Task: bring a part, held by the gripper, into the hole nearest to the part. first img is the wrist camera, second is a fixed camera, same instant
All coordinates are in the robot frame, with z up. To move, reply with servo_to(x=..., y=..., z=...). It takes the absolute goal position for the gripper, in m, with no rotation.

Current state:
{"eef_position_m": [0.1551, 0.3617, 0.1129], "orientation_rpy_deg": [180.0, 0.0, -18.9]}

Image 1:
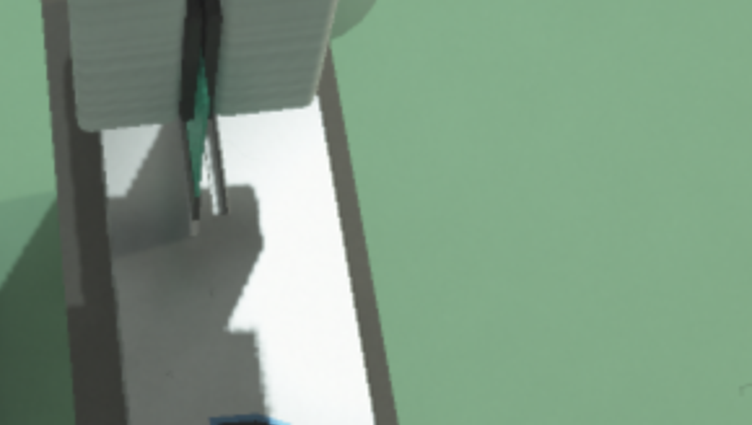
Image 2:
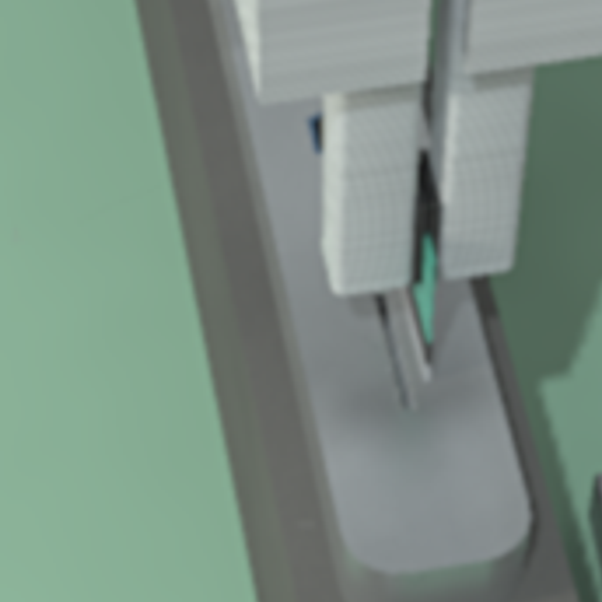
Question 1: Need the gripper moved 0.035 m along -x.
servo_to(x=0.1201, y=0.3617, z=0.1129)
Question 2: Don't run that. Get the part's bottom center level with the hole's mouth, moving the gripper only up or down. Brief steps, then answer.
Now at [0.1551, 0.3617, 0.1129]
Move by [0.0000, 0.0000, -0.0002]
x: 0.1551 + 0.0000 = 0.1551
y: 0.3617 + 0.0000 = 0.3617
z: 0.1129 - 0.0002 = 0.1127
Answer: servo_to(x=0.1551, y=0.3617, z=0.1127)
